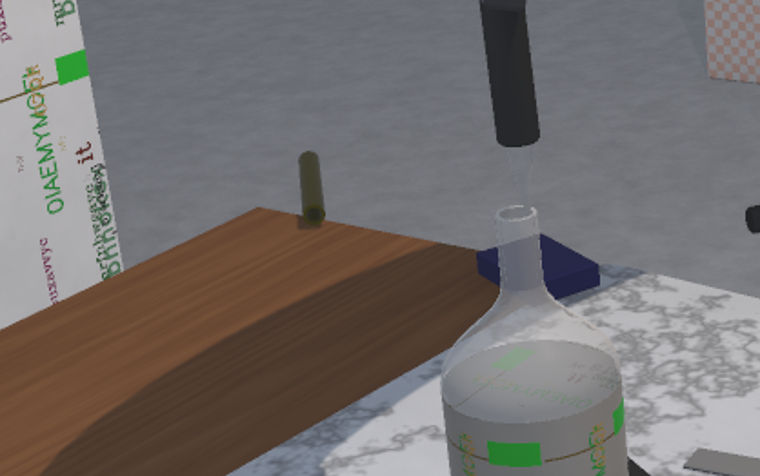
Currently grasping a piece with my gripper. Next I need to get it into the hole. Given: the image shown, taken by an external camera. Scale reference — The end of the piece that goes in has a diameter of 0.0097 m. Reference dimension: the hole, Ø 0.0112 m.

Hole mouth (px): (515, 213)
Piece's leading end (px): (527, 211)
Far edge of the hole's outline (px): (515, 207)
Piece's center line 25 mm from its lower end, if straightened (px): (521, 141)
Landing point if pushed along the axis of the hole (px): (527, 215)

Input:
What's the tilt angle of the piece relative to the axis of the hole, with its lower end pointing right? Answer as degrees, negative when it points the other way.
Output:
2

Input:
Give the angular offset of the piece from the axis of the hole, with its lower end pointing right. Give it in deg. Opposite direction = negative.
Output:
2

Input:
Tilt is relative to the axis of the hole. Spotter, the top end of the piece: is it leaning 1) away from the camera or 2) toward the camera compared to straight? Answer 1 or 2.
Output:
1

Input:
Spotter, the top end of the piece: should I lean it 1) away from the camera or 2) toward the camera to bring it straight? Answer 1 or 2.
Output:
2
